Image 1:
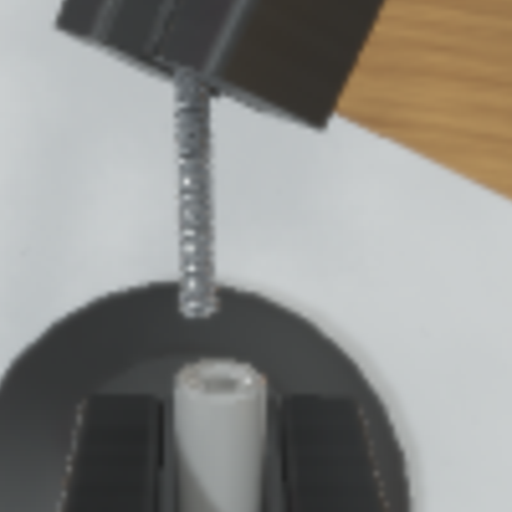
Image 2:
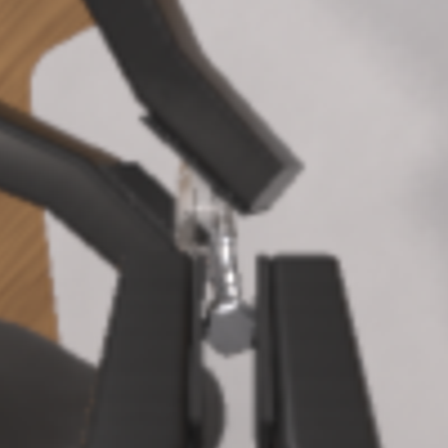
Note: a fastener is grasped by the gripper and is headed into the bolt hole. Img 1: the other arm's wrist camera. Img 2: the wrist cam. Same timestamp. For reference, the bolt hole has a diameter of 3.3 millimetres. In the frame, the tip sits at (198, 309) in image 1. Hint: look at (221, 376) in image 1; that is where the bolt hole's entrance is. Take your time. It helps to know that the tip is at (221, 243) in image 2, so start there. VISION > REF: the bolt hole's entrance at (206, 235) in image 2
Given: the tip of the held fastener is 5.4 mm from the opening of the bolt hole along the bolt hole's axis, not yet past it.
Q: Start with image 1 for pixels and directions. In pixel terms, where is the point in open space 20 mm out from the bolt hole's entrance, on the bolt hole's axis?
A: (221, 133)
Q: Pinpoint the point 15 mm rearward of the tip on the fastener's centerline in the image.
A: (193, 127)
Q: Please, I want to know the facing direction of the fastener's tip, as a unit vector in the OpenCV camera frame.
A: [0.03, 0.99, 0.16]
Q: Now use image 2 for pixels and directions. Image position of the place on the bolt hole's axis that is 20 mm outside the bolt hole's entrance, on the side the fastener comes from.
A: (209, 304)
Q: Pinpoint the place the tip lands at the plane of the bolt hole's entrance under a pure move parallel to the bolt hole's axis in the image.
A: (219, 227)
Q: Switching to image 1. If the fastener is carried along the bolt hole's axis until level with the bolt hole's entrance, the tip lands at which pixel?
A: (198, 373)
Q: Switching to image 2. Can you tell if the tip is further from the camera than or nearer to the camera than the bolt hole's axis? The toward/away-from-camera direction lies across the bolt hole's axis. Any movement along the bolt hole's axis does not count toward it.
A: Nearer
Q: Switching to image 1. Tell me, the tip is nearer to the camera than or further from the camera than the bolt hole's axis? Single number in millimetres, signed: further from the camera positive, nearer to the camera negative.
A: 0.6
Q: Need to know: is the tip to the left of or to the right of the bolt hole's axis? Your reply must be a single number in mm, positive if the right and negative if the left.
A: -1.8
